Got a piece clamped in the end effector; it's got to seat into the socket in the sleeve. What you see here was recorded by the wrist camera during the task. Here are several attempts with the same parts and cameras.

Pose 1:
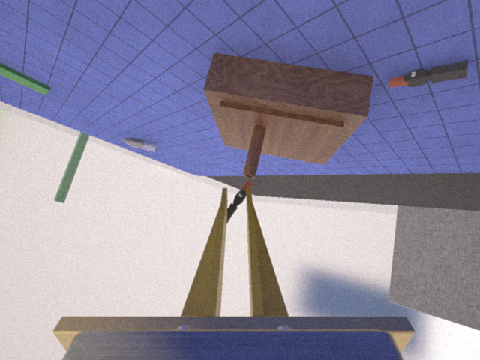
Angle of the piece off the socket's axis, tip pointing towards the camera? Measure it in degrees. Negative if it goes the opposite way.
5

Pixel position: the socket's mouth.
[249, 176]

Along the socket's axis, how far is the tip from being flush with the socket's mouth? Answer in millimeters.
3.2 mm

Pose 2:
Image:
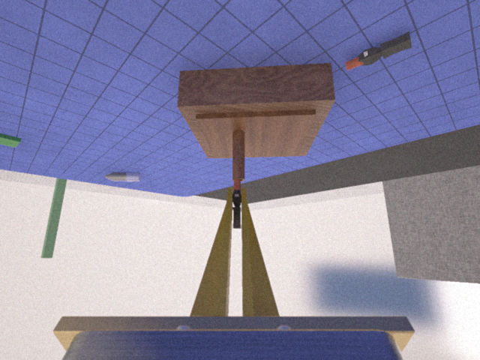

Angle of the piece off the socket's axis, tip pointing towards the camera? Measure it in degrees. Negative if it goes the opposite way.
0

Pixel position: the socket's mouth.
[238, 180]

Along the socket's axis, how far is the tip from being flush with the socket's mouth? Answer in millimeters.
0.1 mm

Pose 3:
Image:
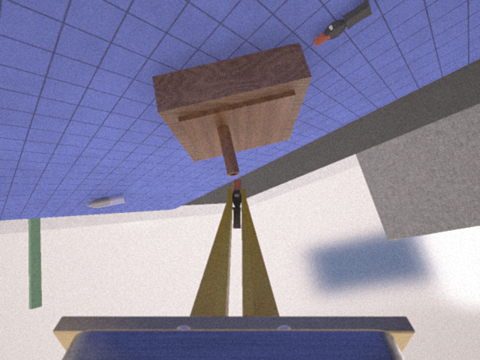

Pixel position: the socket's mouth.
[233, 174]

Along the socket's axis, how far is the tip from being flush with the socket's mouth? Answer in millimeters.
4.4 mm

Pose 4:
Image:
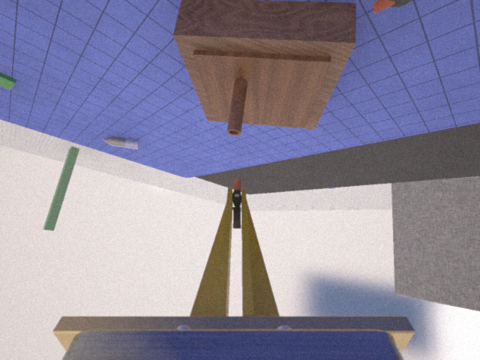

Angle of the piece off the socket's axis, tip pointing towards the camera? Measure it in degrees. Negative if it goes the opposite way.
-1

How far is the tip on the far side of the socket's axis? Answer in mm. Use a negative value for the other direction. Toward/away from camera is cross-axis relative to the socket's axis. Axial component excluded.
26.7

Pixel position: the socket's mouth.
[233, 132]

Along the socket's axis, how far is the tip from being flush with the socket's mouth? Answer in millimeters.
23.7 mm

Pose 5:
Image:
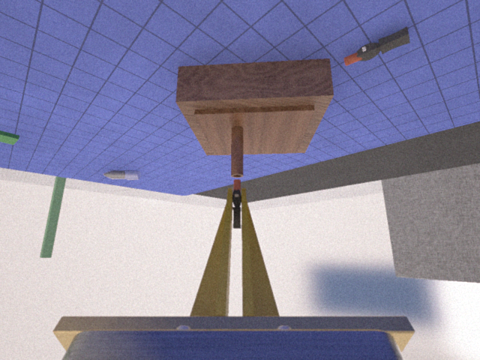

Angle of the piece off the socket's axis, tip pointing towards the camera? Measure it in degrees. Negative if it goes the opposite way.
0

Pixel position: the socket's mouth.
[237, 176]

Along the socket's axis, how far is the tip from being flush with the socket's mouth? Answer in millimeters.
3.0 mm

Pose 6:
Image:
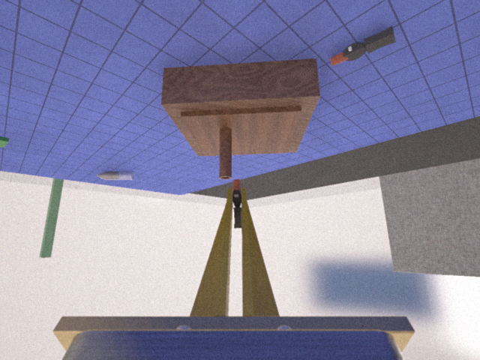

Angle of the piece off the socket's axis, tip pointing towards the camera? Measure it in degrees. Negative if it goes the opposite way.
1

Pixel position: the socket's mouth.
[225, 178]

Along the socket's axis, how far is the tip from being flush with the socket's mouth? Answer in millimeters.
1.5 mm

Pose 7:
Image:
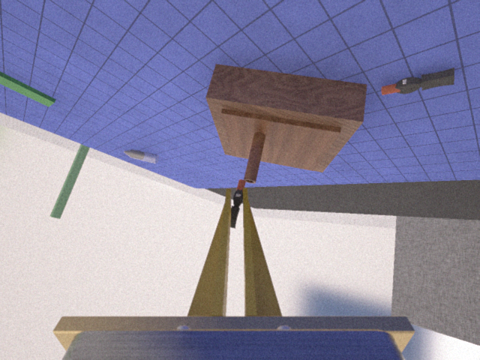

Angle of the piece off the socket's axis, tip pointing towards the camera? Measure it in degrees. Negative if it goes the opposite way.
0

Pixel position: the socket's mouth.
[249, 181]

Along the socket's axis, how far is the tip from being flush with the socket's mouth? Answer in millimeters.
0.6 mm
